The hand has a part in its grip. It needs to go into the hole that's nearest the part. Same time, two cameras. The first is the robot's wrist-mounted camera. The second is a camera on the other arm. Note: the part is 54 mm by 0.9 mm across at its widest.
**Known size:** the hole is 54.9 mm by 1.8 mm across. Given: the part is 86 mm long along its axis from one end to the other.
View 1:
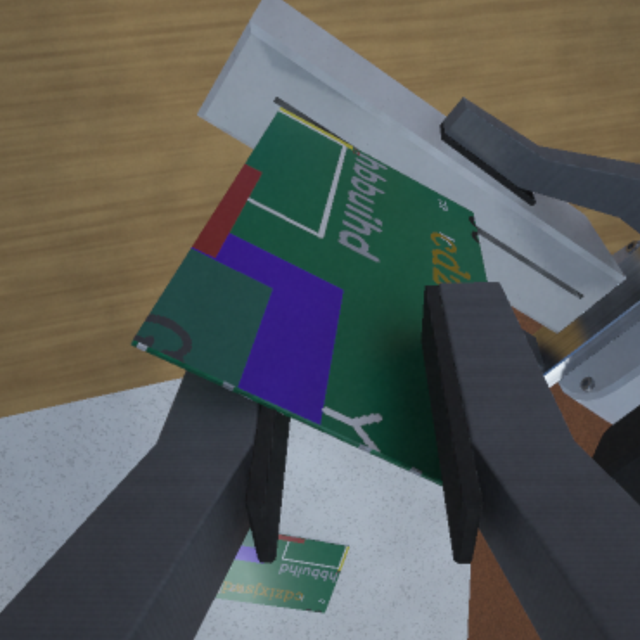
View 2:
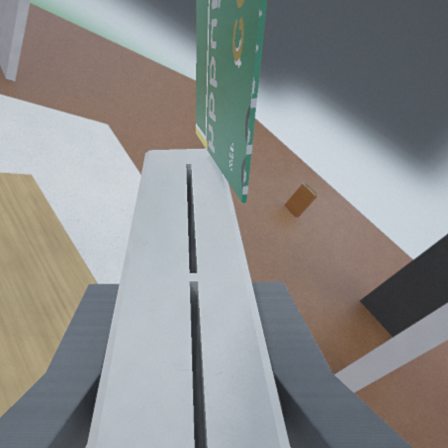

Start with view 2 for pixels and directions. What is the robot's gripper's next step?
Tilt the part's tail end 6 degrees nearer to the camera, pivoting on its tip. Twist it 7 degrees clockwise, as seen from its tail end. Shift the part 6 mm to the left. Then guide it straight in.
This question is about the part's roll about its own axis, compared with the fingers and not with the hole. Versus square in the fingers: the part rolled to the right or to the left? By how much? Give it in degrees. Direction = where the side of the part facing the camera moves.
left, 30 degrees
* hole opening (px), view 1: (362, 155)
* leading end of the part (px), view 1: (378, 162)
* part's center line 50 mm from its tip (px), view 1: (365, 274)
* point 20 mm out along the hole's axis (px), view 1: (364, 191)
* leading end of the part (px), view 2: (214, 159)
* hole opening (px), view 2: (190, 206)
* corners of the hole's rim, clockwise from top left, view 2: (186, 164), (191, 164), (197, 271), (189, 271)
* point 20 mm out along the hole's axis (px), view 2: (190, 132)
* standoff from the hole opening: 14 mm
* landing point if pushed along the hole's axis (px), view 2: (211, 206)
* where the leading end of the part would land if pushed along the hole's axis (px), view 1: (376, 139)
